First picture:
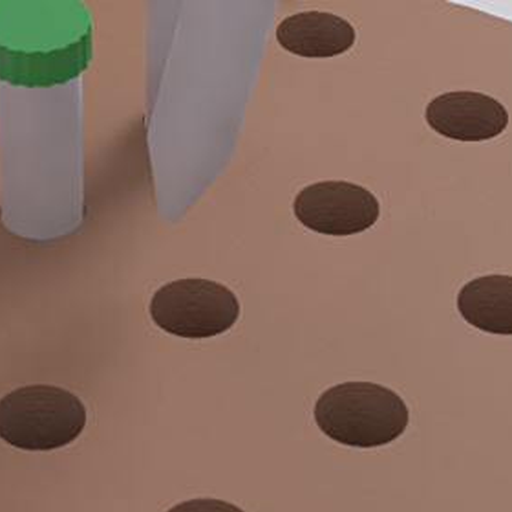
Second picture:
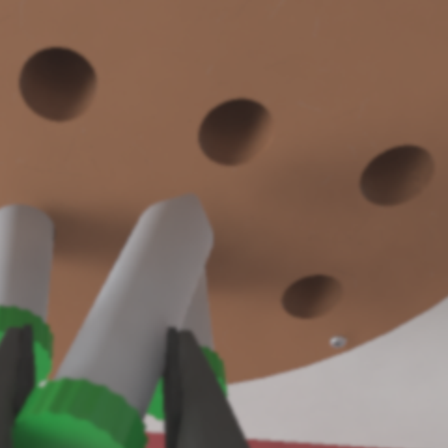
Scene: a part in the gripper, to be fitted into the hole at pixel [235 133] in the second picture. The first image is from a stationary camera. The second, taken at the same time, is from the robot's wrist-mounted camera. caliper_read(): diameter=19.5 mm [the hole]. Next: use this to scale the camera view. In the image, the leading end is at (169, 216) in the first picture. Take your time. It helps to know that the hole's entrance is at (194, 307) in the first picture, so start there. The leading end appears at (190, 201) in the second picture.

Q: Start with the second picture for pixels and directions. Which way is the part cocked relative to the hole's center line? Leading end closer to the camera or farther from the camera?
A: farther
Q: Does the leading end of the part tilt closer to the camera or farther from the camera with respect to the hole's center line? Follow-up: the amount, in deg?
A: 10° farther
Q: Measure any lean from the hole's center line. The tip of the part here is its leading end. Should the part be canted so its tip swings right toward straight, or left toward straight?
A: Left
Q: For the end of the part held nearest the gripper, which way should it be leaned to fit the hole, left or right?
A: right
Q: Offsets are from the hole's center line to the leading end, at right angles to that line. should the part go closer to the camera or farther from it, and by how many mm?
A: closer to the camera, 9.1 mm
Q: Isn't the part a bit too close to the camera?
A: No
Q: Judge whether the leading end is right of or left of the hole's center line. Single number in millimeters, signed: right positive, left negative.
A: -13.8
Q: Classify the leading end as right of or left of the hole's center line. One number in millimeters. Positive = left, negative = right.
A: 13.8
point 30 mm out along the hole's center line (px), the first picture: (197, 198)
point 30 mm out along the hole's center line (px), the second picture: (249, 205)
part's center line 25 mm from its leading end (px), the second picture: (166, 253)
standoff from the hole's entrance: 12.3 mm
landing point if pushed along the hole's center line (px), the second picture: (187, 173)
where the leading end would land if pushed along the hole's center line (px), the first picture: (168, 260)
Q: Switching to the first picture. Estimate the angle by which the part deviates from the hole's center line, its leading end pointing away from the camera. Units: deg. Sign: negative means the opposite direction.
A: -13
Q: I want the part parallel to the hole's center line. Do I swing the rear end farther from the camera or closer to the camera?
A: closer
